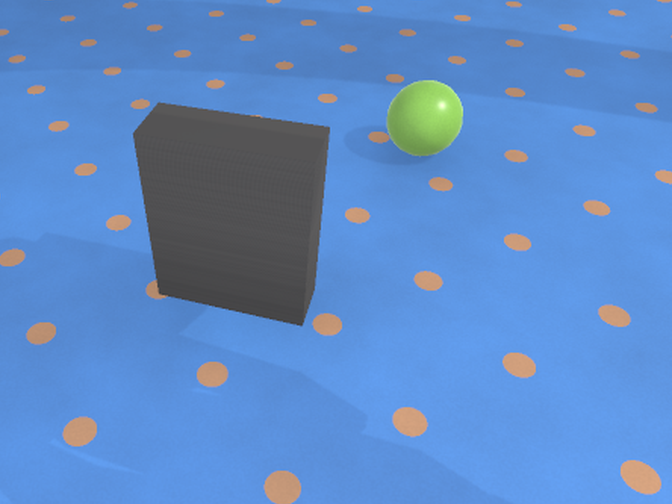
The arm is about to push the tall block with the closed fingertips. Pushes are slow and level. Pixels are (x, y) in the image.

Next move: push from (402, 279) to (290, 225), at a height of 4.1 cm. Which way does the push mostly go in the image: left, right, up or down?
left

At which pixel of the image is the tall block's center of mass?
(234, 220)

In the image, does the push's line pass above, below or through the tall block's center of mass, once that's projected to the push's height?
Through it

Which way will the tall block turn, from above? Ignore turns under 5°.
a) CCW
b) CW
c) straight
c
